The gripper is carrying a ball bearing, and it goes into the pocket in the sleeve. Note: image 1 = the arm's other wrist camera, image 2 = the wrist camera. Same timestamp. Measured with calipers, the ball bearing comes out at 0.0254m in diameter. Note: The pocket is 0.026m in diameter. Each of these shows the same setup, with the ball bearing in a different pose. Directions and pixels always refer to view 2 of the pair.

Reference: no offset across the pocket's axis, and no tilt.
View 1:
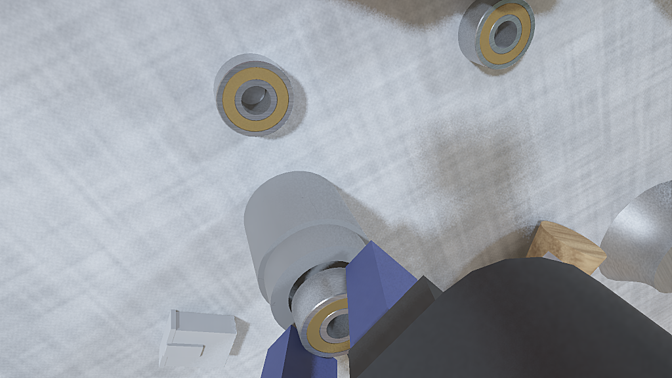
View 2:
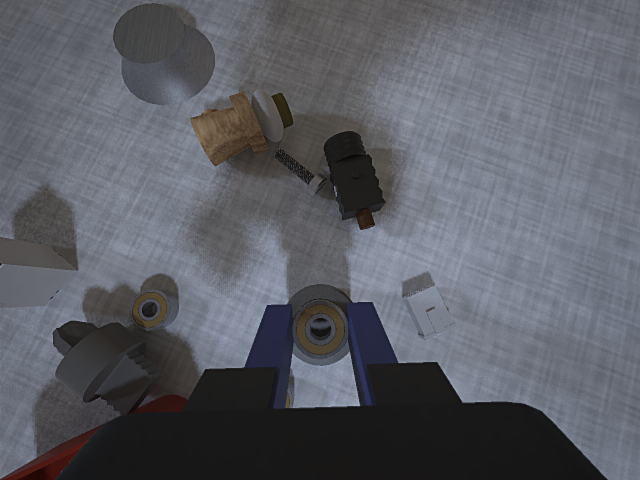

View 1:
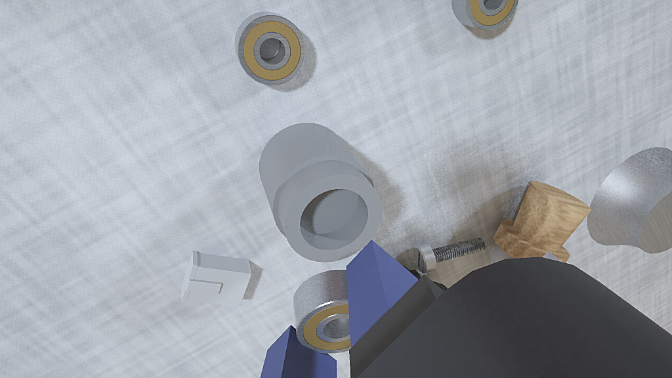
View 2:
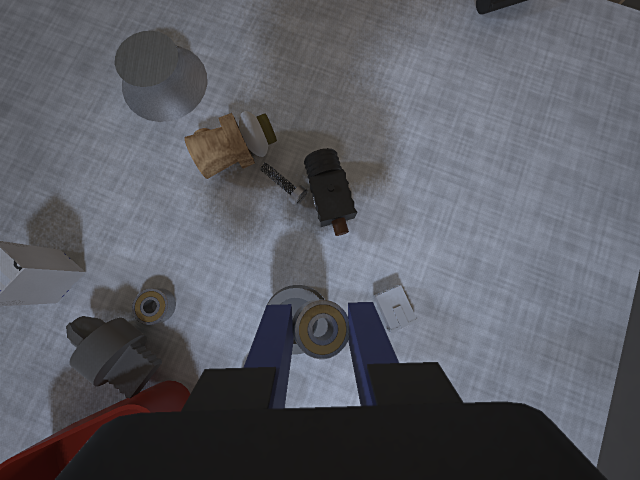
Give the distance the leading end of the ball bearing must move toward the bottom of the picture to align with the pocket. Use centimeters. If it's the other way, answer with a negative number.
0.0
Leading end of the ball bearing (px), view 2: [318, 326]
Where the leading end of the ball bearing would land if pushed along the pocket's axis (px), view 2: [318, 319]
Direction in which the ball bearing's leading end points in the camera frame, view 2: [-0.20, 0.17, 0.96]

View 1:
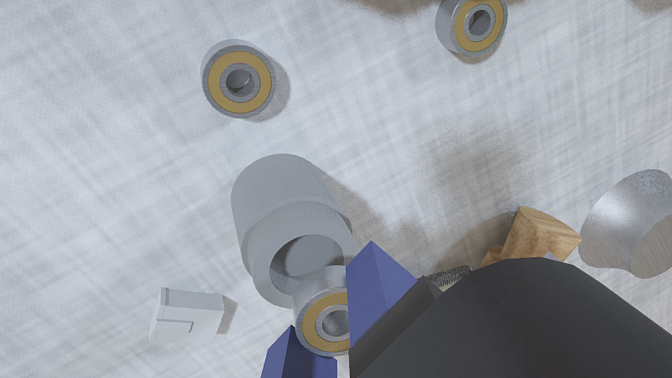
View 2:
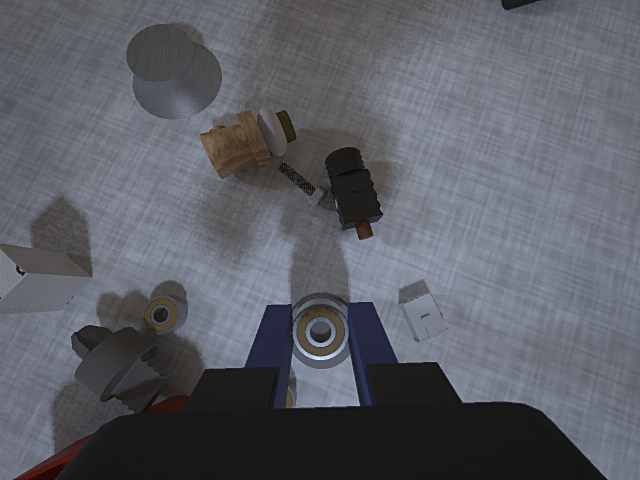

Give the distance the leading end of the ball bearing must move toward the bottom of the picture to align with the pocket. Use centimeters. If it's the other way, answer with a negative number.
+0.5
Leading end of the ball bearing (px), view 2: [320, 324]
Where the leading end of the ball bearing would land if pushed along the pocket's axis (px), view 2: [320, 321]
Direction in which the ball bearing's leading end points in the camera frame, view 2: [-0.02, 0.00, 1.00]

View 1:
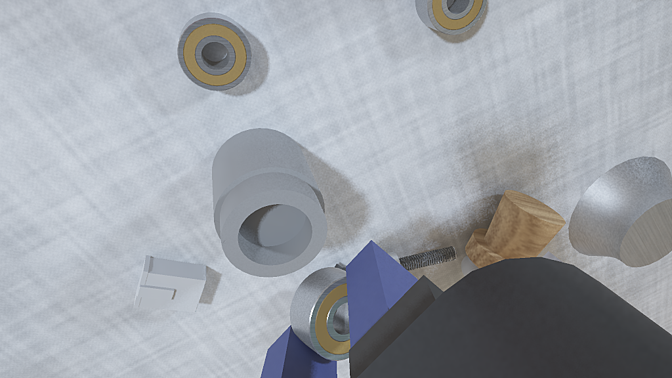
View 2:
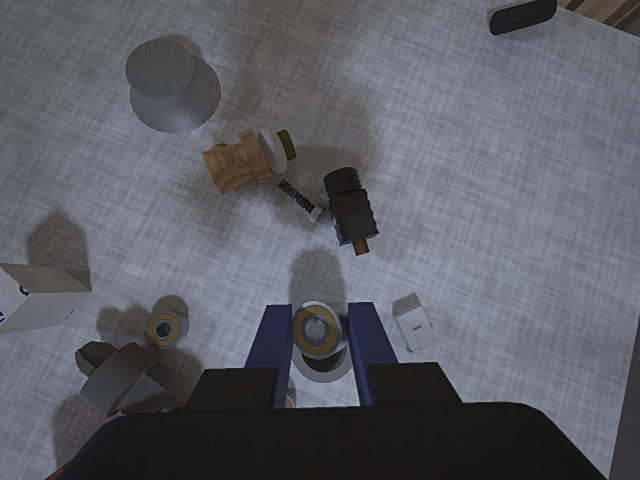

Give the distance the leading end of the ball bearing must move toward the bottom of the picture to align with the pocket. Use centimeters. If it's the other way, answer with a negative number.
+1.5
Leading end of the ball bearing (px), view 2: [326, 326]
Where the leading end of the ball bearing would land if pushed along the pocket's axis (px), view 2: [322, 320]
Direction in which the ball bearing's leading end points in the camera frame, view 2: [0.44, 0.13, 0.89]
